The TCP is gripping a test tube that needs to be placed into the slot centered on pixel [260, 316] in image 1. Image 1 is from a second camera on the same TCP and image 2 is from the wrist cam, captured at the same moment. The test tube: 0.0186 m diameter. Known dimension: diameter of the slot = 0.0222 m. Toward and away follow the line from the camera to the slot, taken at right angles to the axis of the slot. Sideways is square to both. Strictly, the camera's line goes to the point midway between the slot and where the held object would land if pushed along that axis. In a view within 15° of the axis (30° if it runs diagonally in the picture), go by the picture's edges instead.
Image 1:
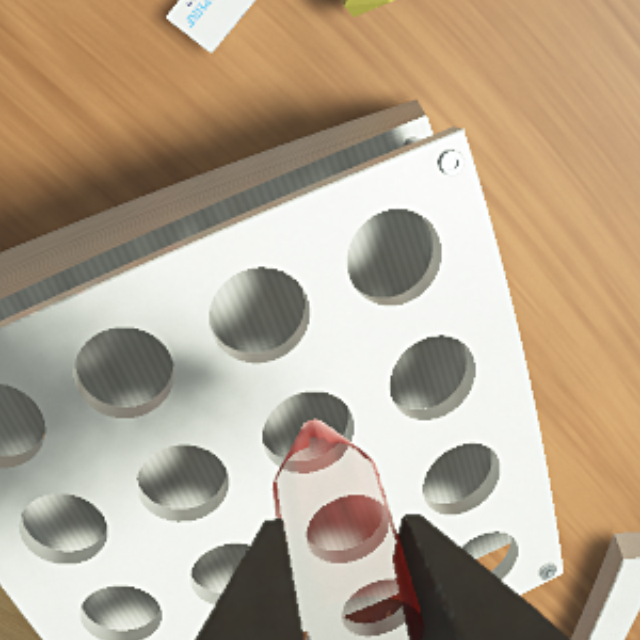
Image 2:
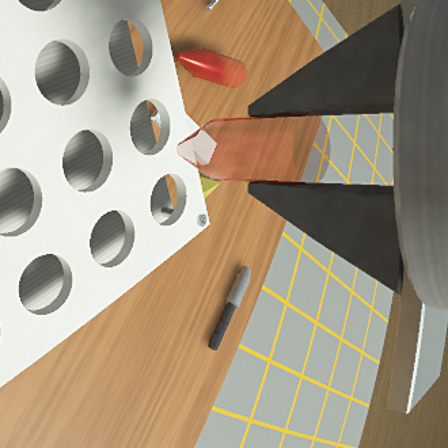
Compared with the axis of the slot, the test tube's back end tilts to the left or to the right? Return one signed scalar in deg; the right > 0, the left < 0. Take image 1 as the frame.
-7
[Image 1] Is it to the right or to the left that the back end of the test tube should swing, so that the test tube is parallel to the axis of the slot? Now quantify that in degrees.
Right, 7°
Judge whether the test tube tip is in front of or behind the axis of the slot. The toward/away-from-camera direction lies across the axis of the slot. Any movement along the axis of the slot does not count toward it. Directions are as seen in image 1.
Behind
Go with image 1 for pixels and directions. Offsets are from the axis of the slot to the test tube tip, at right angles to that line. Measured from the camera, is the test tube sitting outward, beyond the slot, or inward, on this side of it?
Outward
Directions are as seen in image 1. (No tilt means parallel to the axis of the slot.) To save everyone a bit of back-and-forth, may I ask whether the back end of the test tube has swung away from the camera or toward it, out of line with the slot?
Away
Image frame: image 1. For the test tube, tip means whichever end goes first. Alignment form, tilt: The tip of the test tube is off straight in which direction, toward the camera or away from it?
The tip is off straight by 4° toward the camera.
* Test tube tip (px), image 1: (313, 429)
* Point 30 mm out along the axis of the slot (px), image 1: (286, 375)
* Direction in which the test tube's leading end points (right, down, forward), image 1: [0.01, -0.46, 0.89]
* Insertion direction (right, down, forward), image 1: [-0.07, -0.36, 0.93]
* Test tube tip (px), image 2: (181, 149)
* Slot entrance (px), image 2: (151, 127)
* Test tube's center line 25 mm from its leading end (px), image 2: (238, 149)
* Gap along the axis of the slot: 27.8 mm
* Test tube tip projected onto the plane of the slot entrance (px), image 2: (125, 143)
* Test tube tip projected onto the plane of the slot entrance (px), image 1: (286, 368)
